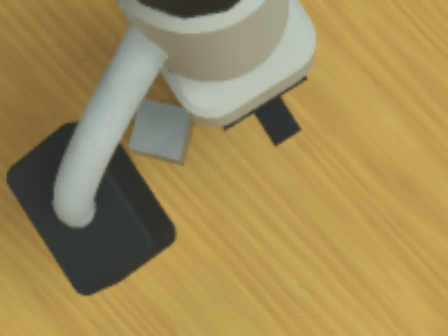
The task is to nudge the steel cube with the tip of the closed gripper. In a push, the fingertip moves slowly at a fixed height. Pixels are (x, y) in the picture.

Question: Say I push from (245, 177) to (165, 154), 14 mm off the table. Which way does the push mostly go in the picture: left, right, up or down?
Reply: left

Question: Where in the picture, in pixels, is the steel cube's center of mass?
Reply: (163, 132)

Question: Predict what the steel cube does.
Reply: It slides, and turns clockwise by about 40° (seen from above).
